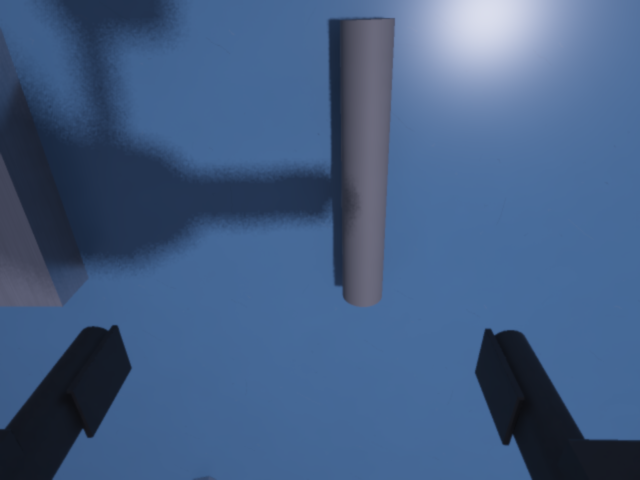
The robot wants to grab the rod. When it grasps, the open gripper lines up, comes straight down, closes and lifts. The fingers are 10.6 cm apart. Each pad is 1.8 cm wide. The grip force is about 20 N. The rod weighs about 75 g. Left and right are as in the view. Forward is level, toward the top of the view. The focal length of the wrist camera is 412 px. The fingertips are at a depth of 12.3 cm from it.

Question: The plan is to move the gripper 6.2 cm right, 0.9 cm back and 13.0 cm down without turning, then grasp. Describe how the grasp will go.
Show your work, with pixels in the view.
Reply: Open fingertips: (332, 202) and (516, 201)
Their height above the table: 1.2 cm
Way in: clear.
The fingers overlap it by 1.4 cm from their tips.
Width at the pads: 2.6 cm
Once gripped, the pads press on it head-on.
Weight: about 75 g
Center of mass: (364, 180), 1.4 cm horizontally from the middle of where it's gripped
The pads can hold that.
Answer: It's held firmly, and lifts cleanly.

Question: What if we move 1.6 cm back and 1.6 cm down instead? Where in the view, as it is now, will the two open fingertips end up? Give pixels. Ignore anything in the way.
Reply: (155, 349) and (456, 352)
